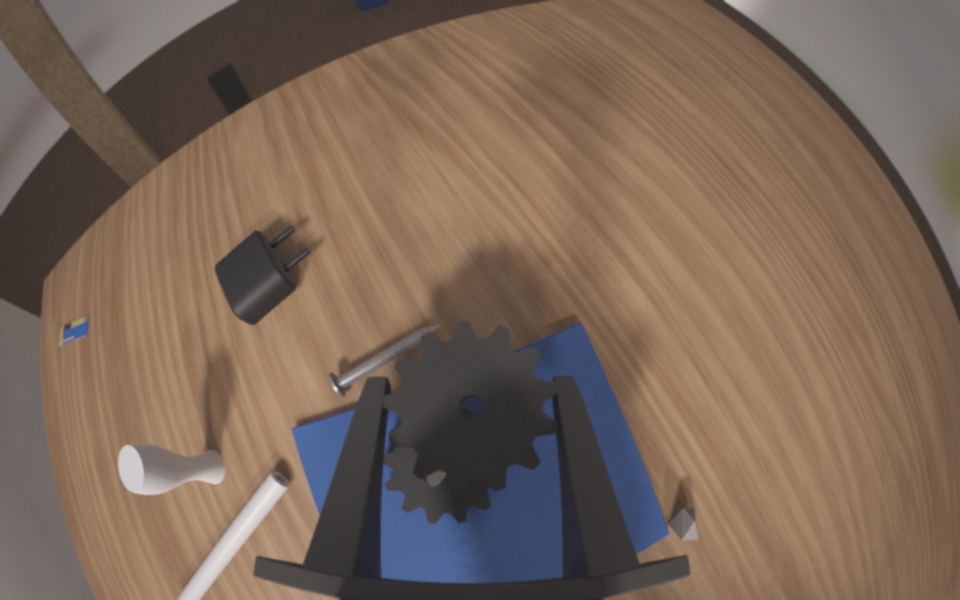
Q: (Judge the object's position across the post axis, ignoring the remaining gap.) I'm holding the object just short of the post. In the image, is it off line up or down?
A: up
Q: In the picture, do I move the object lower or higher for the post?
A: Move it lower in the picture.
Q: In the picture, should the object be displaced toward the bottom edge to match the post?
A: Yes
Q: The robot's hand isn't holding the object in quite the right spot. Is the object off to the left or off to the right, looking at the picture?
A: It's off to the right.
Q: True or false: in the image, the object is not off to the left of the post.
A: True
